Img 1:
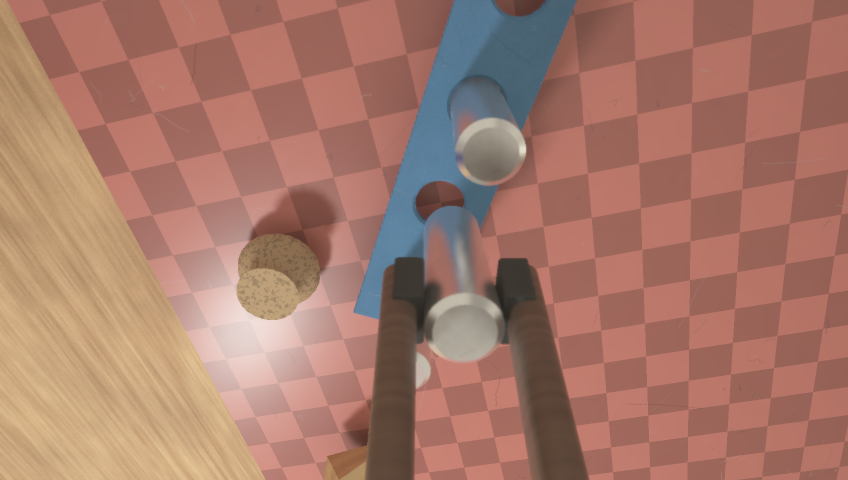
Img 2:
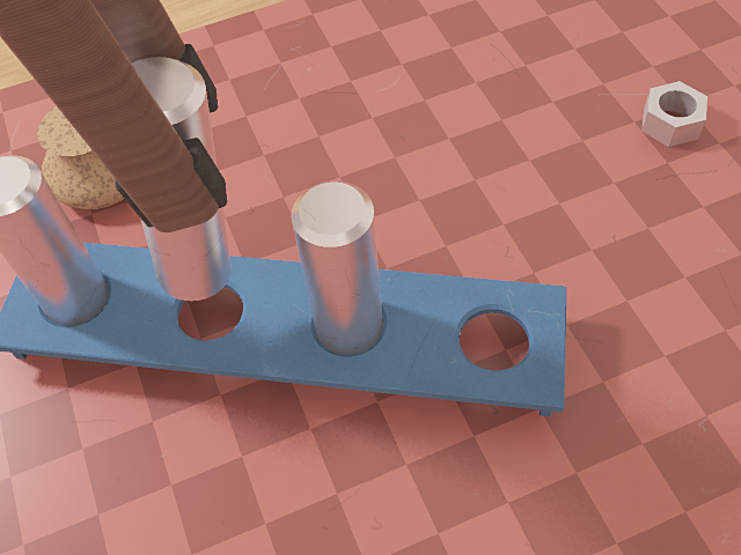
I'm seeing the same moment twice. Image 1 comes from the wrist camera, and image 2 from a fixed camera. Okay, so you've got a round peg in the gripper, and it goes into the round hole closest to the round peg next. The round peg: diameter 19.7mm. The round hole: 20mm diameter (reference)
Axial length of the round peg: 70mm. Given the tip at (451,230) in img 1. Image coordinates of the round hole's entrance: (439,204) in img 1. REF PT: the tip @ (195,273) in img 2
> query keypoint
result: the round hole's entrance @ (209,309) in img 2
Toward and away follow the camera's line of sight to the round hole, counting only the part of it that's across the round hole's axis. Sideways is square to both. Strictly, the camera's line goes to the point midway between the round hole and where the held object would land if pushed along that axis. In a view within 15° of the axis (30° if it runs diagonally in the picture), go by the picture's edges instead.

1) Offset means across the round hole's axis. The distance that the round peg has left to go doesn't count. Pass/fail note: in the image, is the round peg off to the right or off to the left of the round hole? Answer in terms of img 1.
Off to the right
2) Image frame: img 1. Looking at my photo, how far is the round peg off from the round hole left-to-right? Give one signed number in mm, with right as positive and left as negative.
+3.8 mm
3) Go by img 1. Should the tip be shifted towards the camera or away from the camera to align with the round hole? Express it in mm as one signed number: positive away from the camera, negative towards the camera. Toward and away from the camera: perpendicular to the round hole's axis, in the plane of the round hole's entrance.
+1.0
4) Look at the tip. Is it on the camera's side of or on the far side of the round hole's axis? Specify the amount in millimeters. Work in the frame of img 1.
Camera's side, 1.0 mm
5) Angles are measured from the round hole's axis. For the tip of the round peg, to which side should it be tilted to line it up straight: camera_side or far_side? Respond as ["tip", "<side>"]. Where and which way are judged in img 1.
["tip", "camera_side"]
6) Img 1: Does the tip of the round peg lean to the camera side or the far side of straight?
It leans to the far side, by 6°.
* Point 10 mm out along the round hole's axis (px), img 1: (440,215)
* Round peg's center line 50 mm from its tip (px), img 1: (459,295)
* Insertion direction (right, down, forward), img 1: [0.02, -0.47, 0.88]
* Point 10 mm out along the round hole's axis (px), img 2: (201,291)
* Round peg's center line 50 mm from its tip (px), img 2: (168,149)
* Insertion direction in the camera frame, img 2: [0.05, 0.54, 0.84]
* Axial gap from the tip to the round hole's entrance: 24.5 mm
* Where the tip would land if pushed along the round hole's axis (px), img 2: (214,319)
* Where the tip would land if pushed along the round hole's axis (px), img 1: (449,202)
